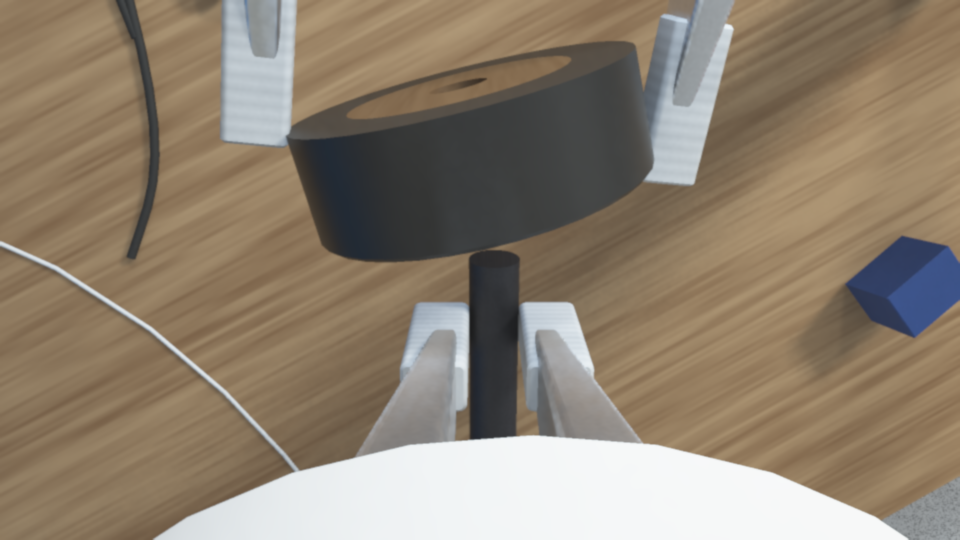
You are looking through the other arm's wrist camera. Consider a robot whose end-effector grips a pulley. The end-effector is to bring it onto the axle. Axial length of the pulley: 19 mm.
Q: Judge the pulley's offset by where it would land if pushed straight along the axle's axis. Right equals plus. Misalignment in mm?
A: -1.7 mm

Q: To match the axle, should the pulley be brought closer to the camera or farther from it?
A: Farther

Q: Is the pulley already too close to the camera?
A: Yes

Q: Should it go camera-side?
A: No.

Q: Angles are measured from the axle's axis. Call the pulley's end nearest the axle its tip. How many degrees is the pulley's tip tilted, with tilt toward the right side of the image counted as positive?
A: 13.6°

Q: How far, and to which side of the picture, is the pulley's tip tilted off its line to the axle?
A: 13.6° to the right

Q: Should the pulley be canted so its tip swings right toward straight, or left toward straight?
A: Left
